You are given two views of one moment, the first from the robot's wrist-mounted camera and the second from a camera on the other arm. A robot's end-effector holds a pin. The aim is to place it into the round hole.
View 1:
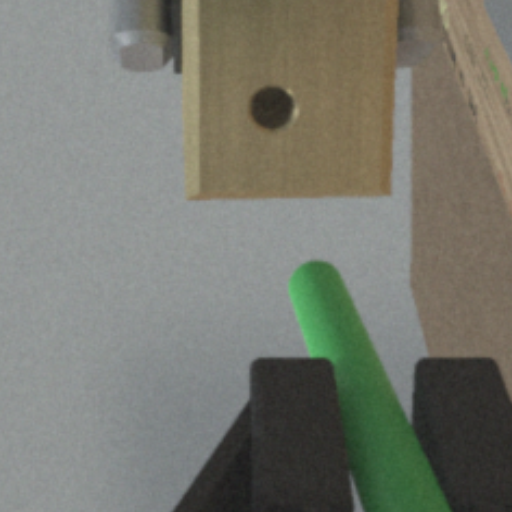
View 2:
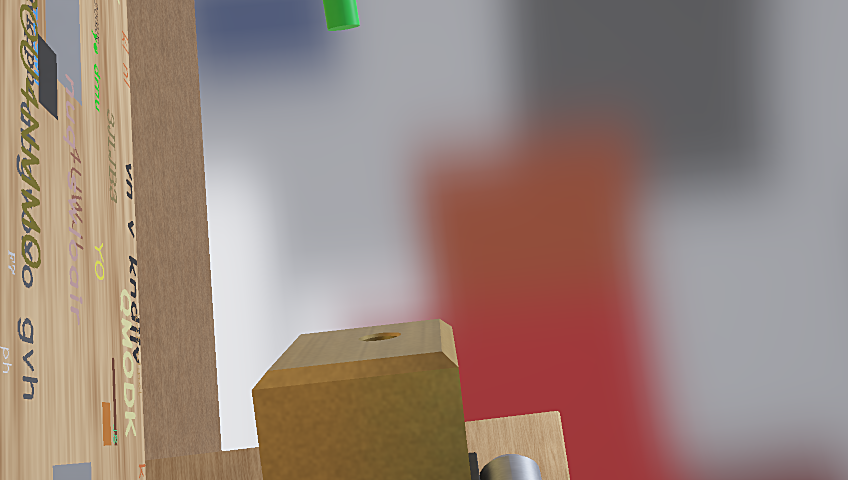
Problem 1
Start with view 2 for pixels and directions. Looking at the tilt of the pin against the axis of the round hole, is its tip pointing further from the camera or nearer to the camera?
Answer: further

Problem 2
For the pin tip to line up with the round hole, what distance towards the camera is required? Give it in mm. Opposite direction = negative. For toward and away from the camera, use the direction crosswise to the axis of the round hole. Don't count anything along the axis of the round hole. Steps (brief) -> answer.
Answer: View 2: tip at [343, 27], round hole at [379, 336]
View 1: tip at [315, 286], round hole at [272, 109]
Let g be the gap along the axis, d the offset away from view 2's camera, and s the offset to the right in view 2
s ≈ 0.1 mm
In view 2 it looks 48.3 mm out along the axis: 0.99 g + 0.17 d = 48.3
In view 1 it looks 16.7 mm out along the axis: 0.34 g + 0.93 d - 0.15 s = 16.7
Solving: g = 48.8 mm, d = 0.1 mm
So: 0.1

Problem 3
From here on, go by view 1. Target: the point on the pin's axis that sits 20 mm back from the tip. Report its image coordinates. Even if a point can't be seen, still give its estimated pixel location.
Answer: [357, 390]

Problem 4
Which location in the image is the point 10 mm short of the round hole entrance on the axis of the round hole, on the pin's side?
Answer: [279, 135]

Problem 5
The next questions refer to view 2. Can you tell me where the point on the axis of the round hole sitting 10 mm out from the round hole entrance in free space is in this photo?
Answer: [372, 274]

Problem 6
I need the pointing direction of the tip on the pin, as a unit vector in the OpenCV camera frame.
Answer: [0.15, 0.98, 0.14]

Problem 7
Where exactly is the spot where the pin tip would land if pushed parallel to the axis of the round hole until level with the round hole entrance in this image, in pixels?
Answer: [380, 336]

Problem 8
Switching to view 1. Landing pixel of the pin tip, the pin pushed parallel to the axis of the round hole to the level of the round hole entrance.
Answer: [271, 111]
